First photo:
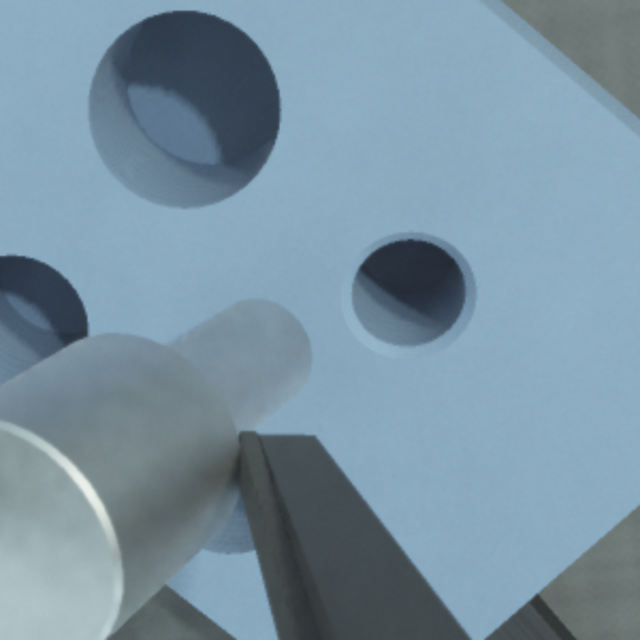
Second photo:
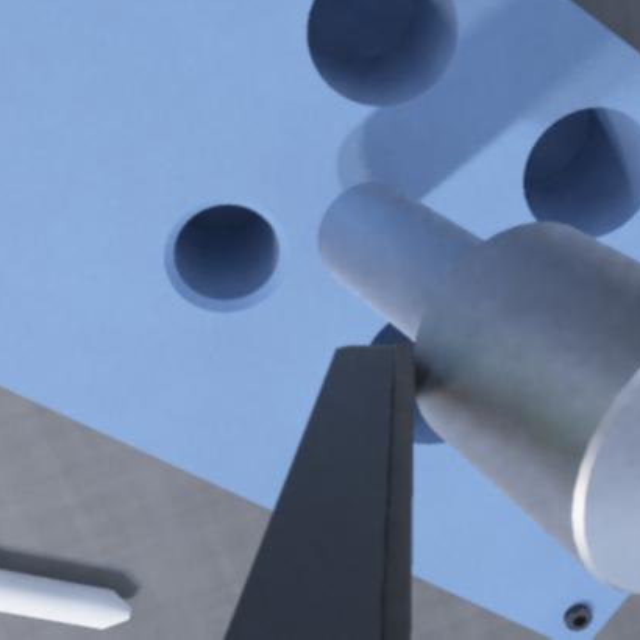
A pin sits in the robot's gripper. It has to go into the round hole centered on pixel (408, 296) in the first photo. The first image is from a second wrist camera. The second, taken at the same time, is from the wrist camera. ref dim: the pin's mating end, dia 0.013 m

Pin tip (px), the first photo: [260, 352]
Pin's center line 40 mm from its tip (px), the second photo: [571, 375]
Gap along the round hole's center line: 8.6 mm
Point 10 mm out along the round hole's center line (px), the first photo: [407, 323]
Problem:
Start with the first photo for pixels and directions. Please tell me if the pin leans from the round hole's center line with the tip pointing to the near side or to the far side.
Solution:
Near side
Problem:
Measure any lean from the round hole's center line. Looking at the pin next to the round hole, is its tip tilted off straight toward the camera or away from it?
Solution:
Its tip is tilted off toward the camera.
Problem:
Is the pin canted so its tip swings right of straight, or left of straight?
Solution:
Right
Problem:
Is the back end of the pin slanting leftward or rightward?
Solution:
It slants leftward.
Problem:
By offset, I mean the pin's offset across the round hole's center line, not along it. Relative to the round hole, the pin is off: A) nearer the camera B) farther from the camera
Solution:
B
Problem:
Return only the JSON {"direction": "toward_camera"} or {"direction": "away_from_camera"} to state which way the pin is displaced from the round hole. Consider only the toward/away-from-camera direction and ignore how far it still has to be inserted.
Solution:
{"direction": "away_from_camera"}
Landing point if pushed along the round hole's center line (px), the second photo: [354, 208]
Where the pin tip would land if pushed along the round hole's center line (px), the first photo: [267, 328]
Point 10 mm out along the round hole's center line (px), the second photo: [232, 289]
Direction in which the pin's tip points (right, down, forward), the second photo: [-0.51, -0.31, 0.80]
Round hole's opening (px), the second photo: [227, 256]
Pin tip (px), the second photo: [366, 233]
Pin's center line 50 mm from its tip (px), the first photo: [35, 521]
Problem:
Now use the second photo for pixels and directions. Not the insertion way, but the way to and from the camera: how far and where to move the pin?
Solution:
1.5 mm farther from the camera
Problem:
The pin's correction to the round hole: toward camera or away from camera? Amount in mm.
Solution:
Away from camera, 1.5 mm.
